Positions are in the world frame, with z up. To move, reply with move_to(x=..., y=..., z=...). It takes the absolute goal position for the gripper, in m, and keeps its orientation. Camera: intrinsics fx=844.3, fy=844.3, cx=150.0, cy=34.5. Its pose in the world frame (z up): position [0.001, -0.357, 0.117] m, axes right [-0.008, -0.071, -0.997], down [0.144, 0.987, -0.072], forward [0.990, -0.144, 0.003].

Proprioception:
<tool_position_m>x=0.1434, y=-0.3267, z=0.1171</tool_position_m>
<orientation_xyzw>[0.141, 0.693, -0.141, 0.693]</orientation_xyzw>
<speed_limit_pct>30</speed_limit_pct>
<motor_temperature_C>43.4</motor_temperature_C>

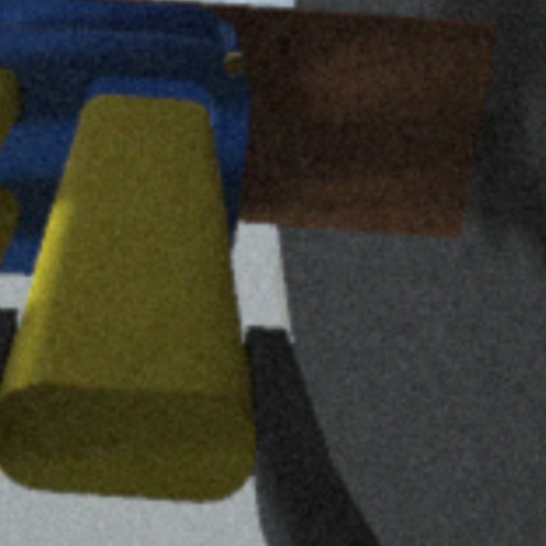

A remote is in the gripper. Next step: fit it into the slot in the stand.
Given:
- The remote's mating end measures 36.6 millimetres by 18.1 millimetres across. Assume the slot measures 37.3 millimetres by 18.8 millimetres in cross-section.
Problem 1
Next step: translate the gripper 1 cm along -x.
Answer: move_to(x=0.1334, y=-0.3267, z=0.1171)
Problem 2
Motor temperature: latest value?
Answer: 43.4 C
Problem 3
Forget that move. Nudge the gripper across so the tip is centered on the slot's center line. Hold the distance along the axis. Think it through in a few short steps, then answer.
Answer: Now at x=0.1434, y=-0.3267, z=0.1171
Move by x=-0.0001, y=-0.0003, z=0.0000
x: 0.1434 - 0.0001 = 0.1433
y: -0.3267 - 0.0003 = -0.3270
z: 0.1171 + 0.0000 = 0.1171
So: move_to(x=0.1433, y=-0.3270, z=0.1171)
